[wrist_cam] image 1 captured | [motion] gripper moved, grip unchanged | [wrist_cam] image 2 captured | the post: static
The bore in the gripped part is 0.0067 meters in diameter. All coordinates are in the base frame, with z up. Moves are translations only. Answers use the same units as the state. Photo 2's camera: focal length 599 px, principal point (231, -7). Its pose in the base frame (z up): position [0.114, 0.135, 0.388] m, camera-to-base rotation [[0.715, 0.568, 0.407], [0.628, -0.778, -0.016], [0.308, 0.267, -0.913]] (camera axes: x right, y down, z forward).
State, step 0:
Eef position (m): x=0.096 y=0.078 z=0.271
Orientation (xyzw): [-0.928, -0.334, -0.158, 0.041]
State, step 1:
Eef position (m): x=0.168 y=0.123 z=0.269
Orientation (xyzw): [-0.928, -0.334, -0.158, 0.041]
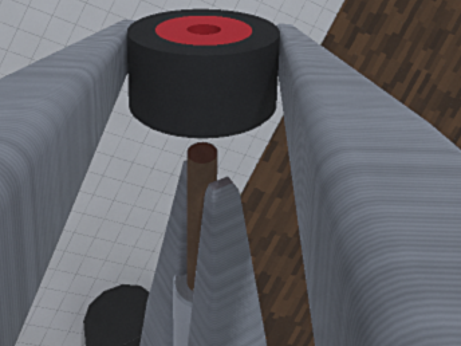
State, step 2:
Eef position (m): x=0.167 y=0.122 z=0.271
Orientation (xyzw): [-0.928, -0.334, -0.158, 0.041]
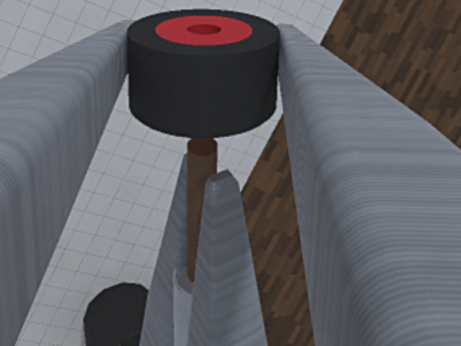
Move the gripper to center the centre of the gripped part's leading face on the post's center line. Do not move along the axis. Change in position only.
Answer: x=0.000 y=0.000 z=-0.001
